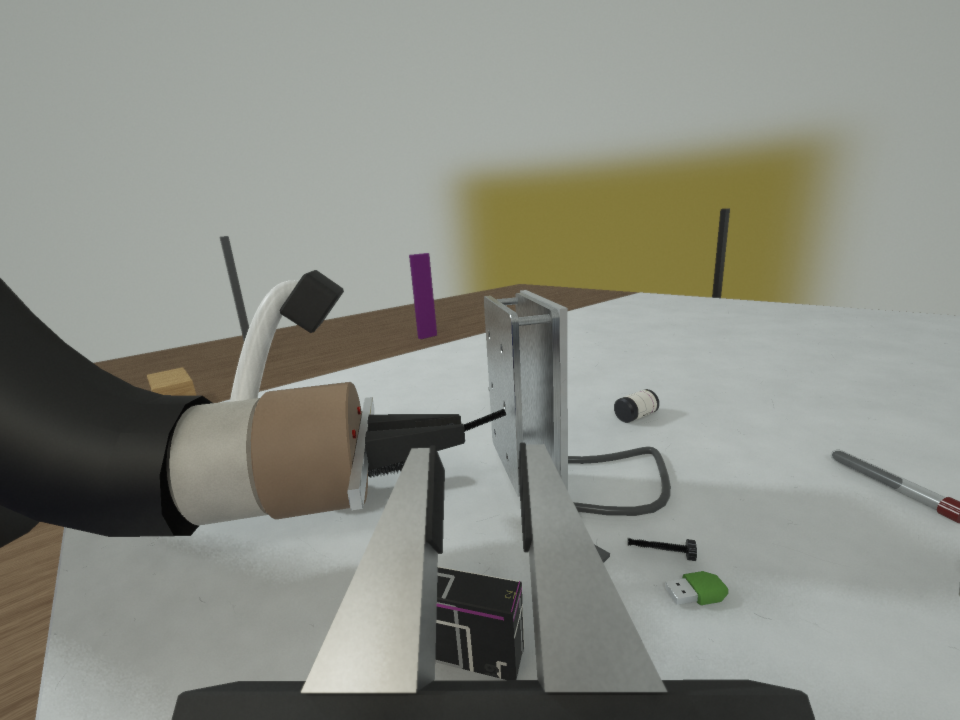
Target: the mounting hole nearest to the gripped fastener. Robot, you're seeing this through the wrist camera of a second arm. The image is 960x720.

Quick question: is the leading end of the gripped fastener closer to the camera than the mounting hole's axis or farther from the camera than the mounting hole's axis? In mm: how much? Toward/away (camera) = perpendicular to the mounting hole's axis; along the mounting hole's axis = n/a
Unclear from this view: somewhere between 16.0 mm closer and 1.0 mm closer. A closer look or another angle would help.
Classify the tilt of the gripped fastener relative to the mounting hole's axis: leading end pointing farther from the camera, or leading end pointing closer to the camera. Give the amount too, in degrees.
Can't tell exactly from this view: somewhere between 5 degrees closer and 24 degrees farther. A closer look or another angle would help.
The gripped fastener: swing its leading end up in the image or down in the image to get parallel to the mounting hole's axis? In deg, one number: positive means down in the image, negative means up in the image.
13
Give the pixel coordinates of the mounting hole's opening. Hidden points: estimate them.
(504, 405)
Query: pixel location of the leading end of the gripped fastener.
(504, 412)
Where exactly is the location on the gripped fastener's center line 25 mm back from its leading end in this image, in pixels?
(469, 426)
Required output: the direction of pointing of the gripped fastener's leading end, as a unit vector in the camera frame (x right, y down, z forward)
[0.91, -0.33, 0.25]
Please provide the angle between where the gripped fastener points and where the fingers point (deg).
14 degrees
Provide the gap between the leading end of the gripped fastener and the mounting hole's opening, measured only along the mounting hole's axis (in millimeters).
2.6 mm
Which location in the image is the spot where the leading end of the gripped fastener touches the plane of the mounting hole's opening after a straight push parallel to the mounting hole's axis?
(508, 411)
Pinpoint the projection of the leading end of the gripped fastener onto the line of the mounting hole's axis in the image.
(500, 405)
